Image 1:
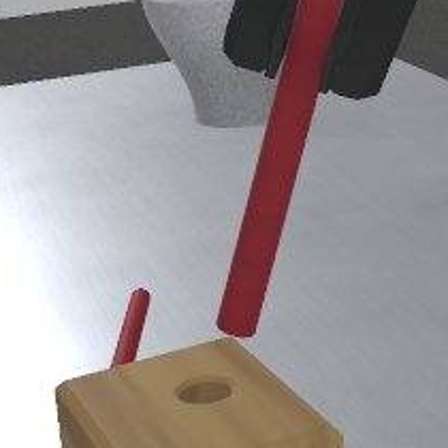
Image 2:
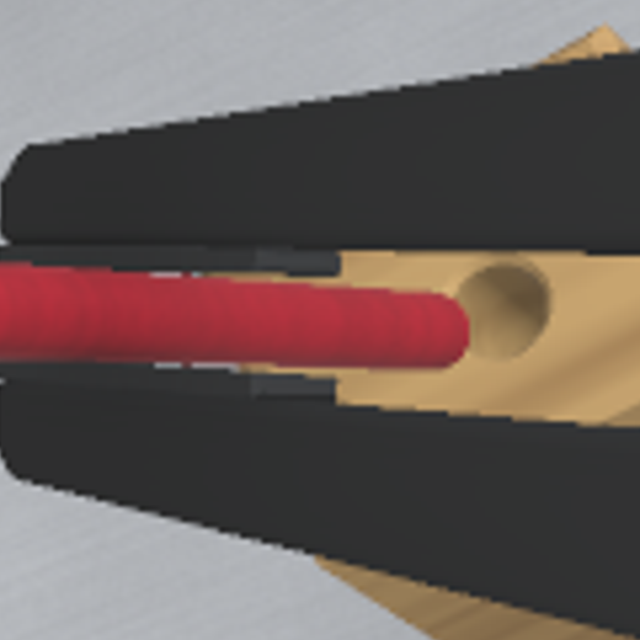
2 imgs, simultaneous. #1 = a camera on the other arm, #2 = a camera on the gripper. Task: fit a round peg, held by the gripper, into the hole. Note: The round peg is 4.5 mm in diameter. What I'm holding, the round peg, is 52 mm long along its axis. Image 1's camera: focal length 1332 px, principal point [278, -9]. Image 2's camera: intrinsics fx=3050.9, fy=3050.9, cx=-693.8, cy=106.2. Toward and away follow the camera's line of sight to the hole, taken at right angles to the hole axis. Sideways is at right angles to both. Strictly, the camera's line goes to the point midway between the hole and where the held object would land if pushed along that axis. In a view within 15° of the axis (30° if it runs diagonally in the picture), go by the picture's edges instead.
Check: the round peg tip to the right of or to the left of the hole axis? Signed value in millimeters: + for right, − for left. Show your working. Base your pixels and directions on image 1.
Tip at [235, 327], hole at [205, 389]
Gap along the axis ≈ 7.1 mm
Pushed straight in, it lands at [241, 387]
Its miss has a component of 36.2 px right
Scale that way ≈ 8.98 px/mm
Offset = 36.2 / 8.98 = 4.0 mm
Answer: 4.0

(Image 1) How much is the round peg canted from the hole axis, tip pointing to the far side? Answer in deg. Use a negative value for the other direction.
4

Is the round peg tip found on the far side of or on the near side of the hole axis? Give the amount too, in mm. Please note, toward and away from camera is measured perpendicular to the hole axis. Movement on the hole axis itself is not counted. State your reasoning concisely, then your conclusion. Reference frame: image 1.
Image 1: tip at [235, 327], hole at [205, 389]
Image 2: tip at [432, 331], hole at [493, 308]
Let g be the gap along the axis, d the offset away from image 1's camera, and s the offset to the right in image 1
s ≈ 4.0 mm
In image 1 it looks 6.1 mm out along the axis: 0.9 g + 0.43 d - 0.01 s = 6.1
In image 2 it looks 1.6 mm out along the axis: 0.52 g - 0.57 d - 0.63 s = 1.6
Solving: g = 7.2 mm, d = -0.7 mm
Answer: near side, 0.7 mm

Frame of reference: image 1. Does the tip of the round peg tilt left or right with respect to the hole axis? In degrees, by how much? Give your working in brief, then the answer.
Tip at [235, 327]
30 mm back along its center line: [301, 73]
If it were straight, that would be at [210, 63]
The difference has a component of 89.0 px right
At about 9.37 px/mm, that's 89.0 / 9.37 = 9.5 mm
Its rear end leans asin(9.5 / 30) = 18° that way, so its tip points left
Answer: left, 18°
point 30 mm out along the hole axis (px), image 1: [179, 129]
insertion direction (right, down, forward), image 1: [0.08, 0.98, 0.16]
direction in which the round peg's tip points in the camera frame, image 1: [-0.24, 0.95, 0.20]
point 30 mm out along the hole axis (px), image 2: [250, 107]
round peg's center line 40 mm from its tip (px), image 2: [38, 312]
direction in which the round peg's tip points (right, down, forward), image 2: [0.72, 0.07, 0.69]
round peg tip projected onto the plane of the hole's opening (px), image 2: [485, 373]

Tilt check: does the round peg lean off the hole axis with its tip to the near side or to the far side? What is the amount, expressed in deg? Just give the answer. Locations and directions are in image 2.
far side, 11°

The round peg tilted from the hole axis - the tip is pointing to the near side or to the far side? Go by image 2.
far side
